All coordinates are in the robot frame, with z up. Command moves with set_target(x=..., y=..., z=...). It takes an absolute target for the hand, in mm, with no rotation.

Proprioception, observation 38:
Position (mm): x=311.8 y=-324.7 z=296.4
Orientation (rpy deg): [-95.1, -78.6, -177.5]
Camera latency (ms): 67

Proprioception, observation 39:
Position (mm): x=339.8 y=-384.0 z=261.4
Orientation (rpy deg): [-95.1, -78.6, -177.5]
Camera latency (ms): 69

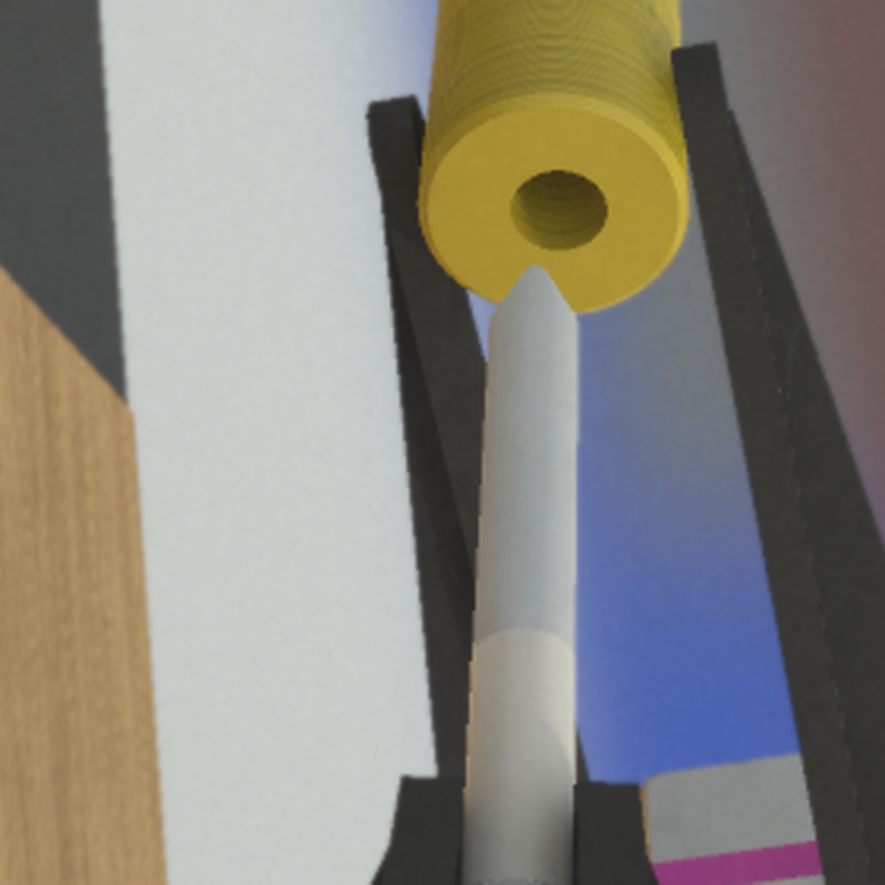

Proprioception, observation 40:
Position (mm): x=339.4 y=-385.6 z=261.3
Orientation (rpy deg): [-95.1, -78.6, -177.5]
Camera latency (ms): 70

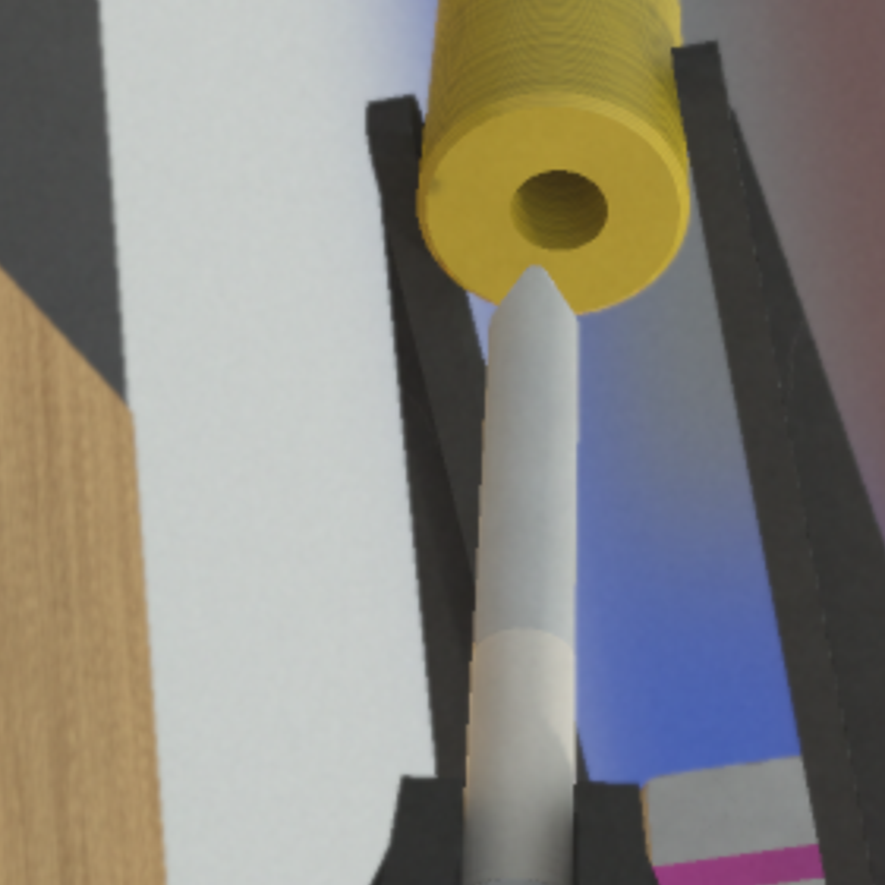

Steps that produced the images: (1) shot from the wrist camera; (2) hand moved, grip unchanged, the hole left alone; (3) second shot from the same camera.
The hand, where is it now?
x=339.4 y=-385.6 z=261.3
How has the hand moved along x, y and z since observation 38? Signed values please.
x=27.6 y=-60.9 z=-35.1
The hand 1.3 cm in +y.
set_target(x=339.4, y=-372.6, z=261.3)
